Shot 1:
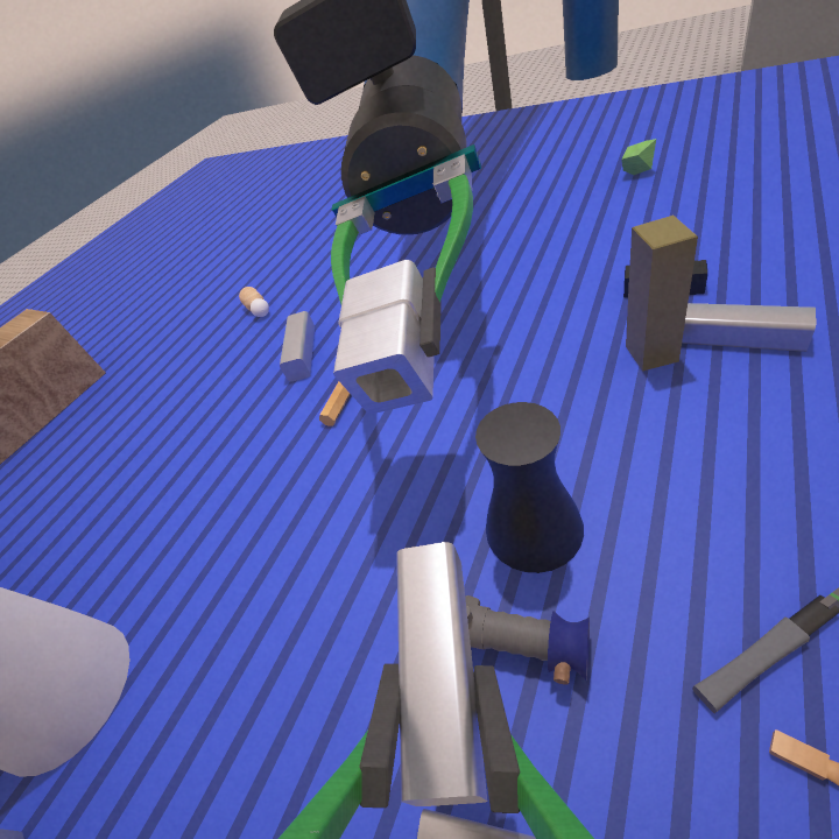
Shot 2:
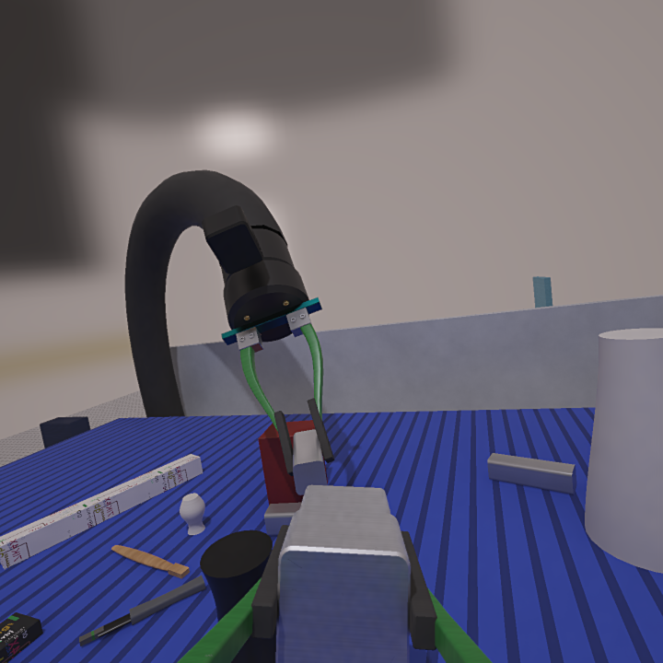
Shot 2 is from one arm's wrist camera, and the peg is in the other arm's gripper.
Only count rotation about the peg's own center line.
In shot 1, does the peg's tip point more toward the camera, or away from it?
Away

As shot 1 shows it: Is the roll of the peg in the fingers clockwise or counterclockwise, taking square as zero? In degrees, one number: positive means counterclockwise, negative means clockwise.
+12

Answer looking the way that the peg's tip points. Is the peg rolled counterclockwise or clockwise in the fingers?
Counterclockwise

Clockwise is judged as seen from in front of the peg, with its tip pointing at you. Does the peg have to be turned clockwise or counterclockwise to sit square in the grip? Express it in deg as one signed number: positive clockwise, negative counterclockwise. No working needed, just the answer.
-12

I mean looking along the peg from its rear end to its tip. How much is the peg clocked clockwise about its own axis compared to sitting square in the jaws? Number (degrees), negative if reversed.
-12
